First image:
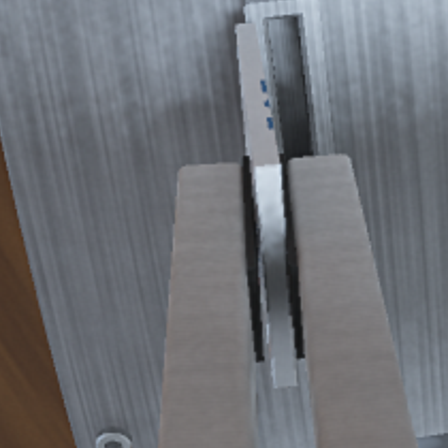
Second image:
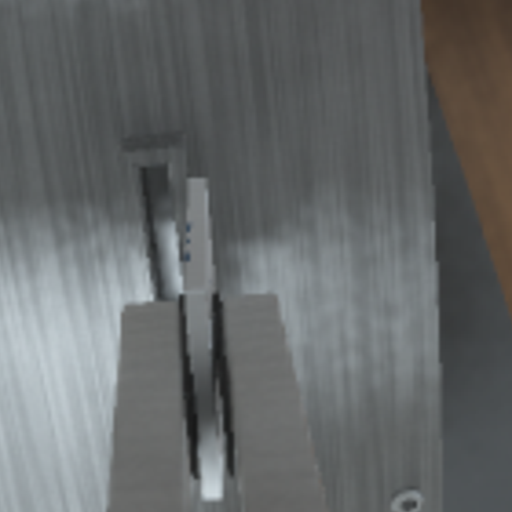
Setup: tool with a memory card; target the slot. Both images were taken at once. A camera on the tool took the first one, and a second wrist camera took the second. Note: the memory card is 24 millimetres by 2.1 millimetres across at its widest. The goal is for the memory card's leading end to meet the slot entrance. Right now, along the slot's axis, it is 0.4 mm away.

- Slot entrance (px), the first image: [295, 123]
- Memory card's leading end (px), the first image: [253, 121]
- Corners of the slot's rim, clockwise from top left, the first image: [267, 22], [298, 18], [320, 217], [292, 220]
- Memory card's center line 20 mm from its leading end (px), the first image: [266, 214]
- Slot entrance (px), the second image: [166, 262]
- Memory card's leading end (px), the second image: [204, 267]
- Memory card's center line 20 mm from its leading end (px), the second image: [204, 343]
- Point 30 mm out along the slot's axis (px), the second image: [167, 389]
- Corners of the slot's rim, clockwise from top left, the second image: [139, 169], [167, 166], [191, 348], [165, 350]
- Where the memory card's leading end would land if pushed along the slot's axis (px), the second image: [204, 266]
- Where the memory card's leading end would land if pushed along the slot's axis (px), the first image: [253, 119]
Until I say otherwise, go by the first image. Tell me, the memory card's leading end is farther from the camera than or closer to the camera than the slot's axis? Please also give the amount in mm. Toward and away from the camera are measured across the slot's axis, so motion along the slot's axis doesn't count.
1 mm closer
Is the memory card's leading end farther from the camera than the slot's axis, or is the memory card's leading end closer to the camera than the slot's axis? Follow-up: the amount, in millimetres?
1 mm closer
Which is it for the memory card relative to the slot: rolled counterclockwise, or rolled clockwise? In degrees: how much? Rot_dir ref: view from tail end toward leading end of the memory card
2.5° clockwise
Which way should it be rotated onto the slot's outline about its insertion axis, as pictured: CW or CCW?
CCW
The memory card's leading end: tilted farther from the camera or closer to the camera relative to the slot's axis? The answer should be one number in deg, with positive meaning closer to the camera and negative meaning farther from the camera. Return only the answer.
1.2
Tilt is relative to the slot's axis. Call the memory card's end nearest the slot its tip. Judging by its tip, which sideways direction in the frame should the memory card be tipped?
Right
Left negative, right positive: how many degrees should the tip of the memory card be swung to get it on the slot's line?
2.1°
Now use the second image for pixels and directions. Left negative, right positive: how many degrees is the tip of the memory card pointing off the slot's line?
2.1°
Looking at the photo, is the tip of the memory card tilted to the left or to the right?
To the right.
